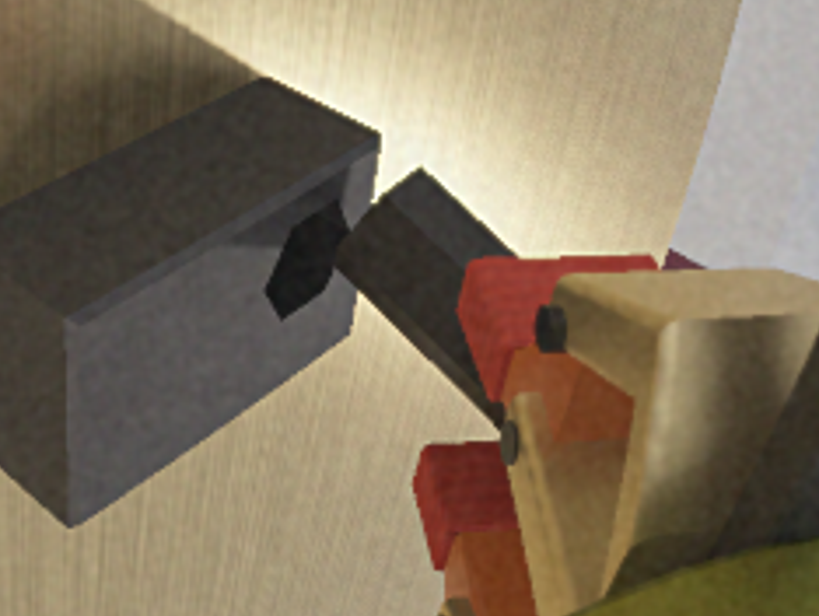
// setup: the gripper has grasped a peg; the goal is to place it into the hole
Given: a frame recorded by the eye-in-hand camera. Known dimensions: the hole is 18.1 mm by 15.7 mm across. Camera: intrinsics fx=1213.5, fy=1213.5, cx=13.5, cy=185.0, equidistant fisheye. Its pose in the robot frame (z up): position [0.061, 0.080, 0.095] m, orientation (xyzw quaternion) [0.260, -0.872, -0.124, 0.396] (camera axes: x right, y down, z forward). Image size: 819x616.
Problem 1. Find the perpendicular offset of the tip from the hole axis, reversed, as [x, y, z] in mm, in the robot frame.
[-1.3, 9.3, 0.0]
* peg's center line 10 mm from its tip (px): x=432, y=269
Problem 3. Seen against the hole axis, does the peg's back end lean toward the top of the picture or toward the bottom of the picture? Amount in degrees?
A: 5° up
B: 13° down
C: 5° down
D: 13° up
B
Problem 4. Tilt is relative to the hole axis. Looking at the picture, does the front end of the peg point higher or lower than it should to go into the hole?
higher
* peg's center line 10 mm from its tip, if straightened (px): x=439, y=251
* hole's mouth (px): x=309, y=260
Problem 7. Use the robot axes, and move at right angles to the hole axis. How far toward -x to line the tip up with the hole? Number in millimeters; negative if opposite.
1.3
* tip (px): x=377, y=216
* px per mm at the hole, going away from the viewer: 3.5
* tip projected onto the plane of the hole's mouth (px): x=343, y=198
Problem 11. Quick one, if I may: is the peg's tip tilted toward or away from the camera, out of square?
Toward
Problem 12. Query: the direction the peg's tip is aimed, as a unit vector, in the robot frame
[0.28, -0.20, -0.94]
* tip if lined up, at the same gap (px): x=341, y=280
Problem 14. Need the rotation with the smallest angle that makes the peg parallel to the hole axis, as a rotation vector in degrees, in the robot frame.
[12, 17, 0]
